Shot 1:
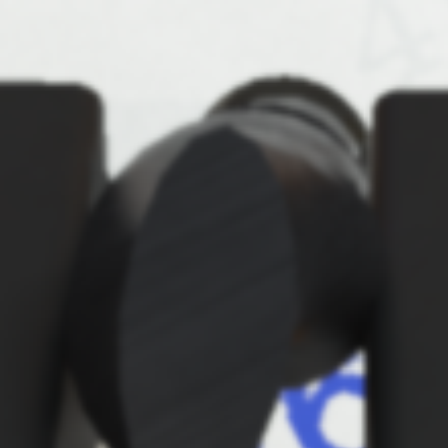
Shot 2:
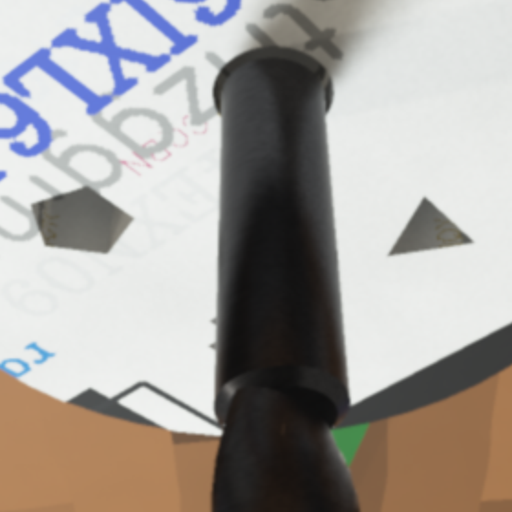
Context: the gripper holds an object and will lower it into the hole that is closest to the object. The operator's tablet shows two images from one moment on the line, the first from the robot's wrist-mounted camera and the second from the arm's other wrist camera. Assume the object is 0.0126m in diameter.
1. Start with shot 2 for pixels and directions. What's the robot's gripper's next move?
It's lined up and straight, so push it straight in.
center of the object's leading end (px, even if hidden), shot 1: (281, 179)
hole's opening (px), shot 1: (281, 172)
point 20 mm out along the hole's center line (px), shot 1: (275, 182)
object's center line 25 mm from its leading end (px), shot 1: (272, 195)
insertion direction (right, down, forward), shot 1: [-0.03, 0.12, 0.99]
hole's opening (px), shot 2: (273, 94)
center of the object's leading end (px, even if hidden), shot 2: (273, 92)
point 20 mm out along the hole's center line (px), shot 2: (277, 210)
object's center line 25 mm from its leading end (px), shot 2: (277, 240)
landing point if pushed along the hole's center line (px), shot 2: (273, 91)
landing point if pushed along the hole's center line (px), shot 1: (281, 179)
